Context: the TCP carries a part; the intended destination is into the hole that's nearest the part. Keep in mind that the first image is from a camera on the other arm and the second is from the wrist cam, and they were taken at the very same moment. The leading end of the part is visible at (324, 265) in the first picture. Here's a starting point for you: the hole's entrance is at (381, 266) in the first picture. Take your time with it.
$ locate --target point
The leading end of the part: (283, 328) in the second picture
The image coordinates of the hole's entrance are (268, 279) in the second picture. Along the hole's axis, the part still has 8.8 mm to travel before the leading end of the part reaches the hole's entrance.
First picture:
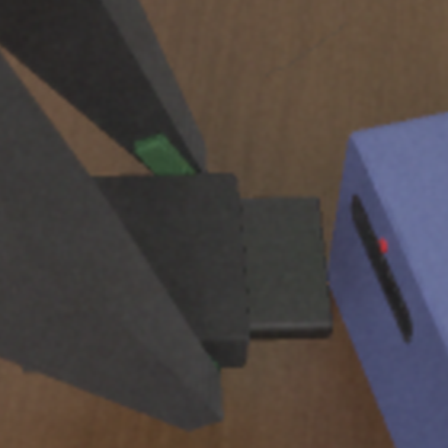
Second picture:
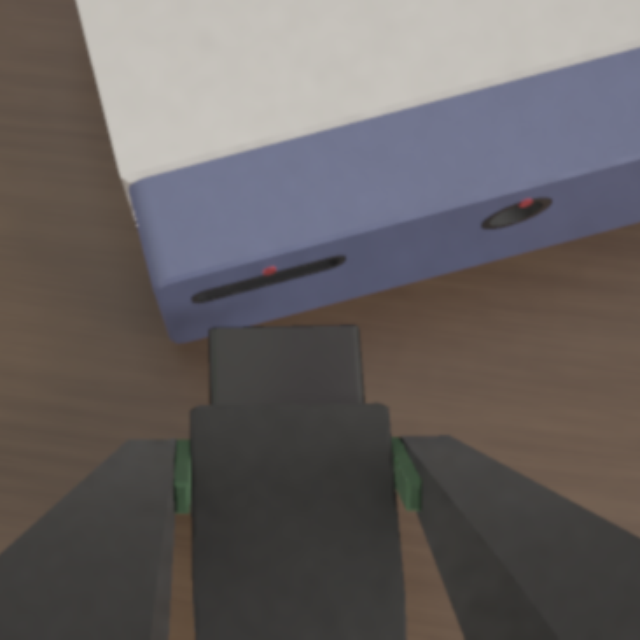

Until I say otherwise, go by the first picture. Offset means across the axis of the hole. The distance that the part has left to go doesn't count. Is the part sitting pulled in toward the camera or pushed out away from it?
Pulled in toward the camera, 2 mm.

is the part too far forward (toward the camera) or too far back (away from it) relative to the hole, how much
too far forward, 2 mm

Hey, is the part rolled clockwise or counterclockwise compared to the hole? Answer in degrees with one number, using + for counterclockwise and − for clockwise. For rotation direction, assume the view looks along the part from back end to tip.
-2

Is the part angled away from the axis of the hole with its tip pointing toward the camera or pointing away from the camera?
toward

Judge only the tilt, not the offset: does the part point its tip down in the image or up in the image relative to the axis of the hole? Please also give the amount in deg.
down, 11°

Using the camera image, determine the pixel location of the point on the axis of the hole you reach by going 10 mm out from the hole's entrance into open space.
(315, 282)

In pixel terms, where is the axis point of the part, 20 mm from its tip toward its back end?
(183, 269)

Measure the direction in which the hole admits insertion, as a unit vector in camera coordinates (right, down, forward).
[0.94, -0.15, 0.31]

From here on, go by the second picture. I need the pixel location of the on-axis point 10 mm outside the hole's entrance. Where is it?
(287, 340)

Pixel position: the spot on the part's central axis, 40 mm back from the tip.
(297, 622)

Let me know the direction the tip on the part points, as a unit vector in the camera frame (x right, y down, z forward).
[-0.01, -0.94, 0.35]

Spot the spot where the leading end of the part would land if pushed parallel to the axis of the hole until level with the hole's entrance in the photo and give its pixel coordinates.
(266, 274)

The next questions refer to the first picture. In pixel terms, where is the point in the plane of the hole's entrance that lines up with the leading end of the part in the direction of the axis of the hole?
(382, 252)

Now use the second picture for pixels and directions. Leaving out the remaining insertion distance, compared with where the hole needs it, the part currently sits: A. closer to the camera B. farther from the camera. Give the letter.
A

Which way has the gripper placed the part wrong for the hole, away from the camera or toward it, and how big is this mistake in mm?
Toward the camera, 3 mm.
